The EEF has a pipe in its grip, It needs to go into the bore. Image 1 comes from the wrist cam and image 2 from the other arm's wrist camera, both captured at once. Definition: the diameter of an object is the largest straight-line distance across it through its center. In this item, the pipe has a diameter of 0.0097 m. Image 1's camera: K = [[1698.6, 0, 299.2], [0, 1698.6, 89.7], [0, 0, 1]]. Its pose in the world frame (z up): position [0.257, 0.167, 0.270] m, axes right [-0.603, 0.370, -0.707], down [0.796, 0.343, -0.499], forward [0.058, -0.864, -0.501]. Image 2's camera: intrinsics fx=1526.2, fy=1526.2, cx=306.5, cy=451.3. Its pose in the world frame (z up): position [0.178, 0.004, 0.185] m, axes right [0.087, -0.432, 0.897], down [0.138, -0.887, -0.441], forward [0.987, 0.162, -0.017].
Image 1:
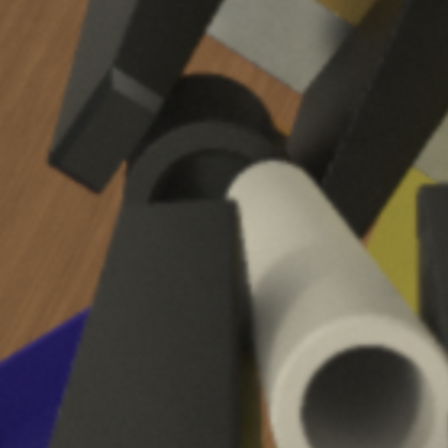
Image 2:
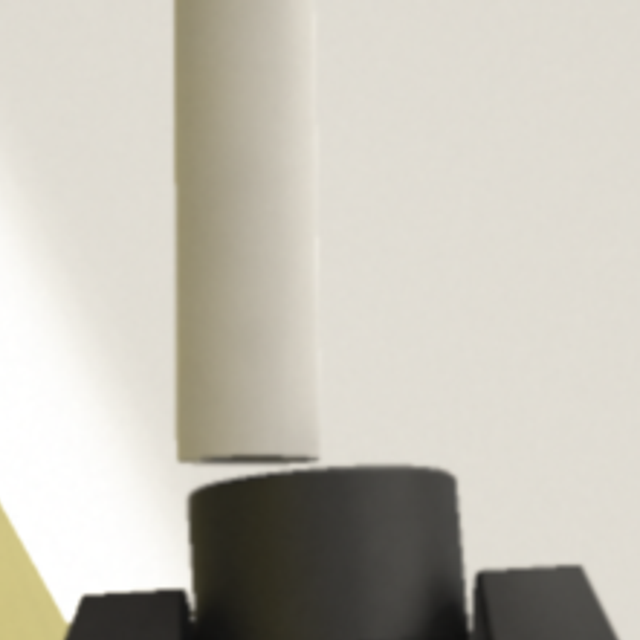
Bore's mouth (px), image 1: (213, 212)
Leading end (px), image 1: (273, 209)
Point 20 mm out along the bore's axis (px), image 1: (220, 258)
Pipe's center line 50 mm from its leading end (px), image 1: (311, 289)
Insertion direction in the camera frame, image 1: [-0.08, -0.13, 0.99]
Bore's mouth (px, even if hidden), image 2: (321, 484)
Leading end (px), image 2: (248, 460)
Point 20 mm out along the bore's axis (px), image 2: (300, 206)
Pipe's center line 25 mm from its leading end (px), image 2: (244, 94)
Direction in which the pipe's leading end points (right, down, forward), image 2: [0.01, 1.00, -0.08]
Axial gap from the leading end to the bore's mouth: 1.5 mm
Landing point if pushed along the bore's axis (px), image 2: (249, 482)
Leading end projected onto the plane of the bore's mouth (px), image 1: (272, 206)
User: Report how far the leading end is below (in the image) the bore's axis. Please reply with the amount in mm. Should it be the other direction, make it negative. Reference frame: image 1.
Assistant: -0.6
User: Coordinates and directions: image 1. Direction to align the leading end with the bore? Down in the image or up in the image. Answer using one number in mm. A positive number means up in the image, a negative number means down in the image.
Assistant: -0.6
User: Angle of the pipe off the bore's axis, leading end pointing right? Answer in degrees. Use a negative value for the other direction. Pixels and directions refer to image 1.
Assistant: +1
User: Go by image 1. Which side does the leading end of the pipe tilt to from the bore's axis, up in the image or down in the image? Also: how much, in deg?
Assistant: Down, 5 degrees
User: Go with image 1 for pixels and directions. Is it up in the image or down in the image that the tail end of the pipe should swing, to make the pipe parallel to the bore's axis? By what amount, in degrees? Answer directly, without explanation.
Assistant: Down, 5 degrees
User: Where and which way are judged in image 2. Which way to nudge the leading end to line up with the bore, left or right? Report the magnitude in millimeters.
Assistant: Right, 4.8 mm
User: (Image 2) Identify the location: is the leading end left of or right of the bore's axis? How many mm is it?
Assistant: Left, 4.8 mm
